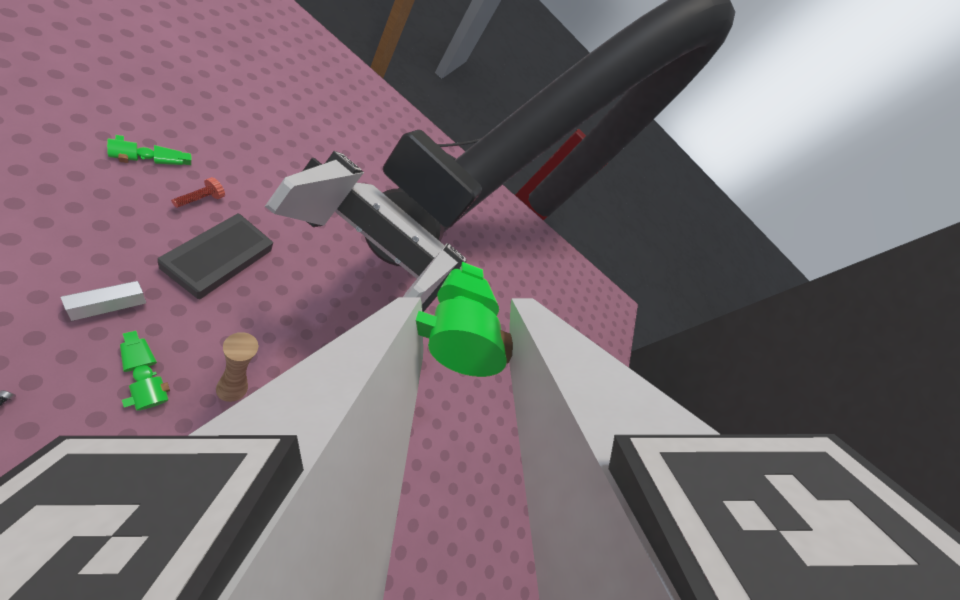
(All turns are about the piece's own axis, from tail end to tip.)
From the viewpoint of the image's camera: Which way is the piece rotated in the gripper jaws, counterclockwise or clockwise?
Clockwise
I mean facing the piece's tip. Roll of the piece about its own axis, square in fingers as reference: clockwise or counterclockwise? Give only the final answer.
Counterclockwise
